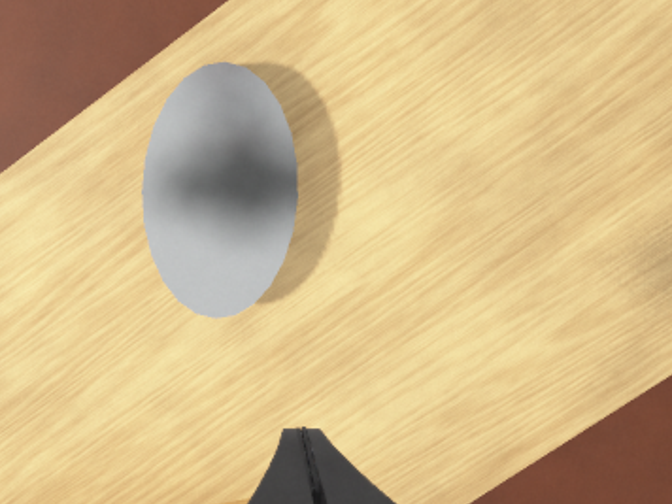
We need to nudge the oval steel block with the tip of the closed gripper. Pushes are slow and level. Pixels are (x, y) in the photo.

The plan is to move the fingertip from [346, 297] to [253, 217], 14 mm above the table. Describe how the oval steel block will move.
It slides along with almost no turn.
